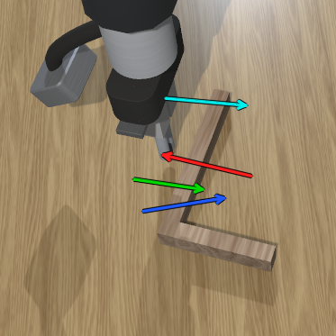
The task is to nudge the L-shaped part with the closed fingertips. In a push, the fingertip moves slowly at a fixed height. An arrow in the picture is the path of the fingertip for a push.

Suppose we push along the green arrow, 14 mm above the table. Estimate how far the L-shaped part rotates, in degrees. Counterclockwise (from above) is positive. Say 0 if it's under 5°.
0

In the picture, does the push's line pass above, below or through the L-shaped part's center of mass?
Through it

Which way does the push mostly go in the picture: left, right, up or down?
right

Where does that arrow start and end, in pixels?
From [134, 179] to [202, 189]
